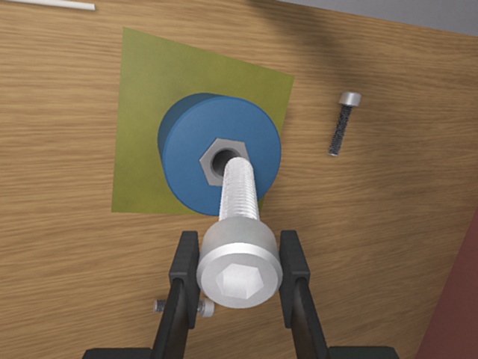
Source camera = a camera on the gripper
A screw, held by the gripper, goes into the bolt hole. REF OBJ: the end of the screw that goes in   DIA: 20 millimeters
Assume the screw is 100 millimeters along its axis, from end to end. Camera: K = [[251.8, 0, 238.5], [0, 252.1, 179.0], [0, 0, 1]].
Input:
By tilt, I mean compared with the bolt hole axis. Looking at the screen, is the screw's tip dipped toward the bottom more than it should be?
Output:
No

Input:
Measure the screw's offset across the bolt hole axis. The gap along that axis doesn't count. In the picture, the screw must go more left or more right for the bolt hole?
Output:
More left

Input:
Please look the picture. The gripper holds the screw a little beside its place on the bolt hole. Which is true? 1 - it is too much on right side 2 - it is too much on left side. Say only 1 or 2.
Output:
1

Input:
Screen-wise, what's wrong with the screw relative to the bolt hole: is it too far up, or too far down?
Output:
It's too far down on the screen.

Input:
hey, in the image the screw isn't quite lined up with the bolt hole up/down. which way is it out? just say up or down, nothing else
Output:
down

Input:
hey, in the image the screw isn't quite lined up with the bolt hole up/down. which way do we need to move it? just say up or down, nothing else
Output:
up

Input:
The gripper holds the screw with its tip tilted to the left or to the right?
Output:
The tip is tilted to the right.

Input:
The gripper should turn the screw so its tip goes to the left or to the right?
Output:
So the tip goes to the left.
